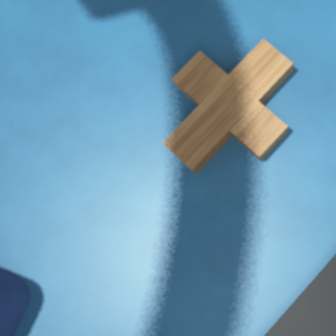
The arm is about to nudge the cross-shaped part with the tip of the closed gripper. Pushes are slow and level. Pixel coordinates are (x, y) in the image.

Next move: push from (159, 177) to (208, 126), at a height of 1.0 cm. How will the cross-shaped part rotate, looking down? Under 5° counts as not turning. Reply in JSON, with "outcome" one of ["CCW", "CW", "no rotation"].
{"outcome": "no rotation"}
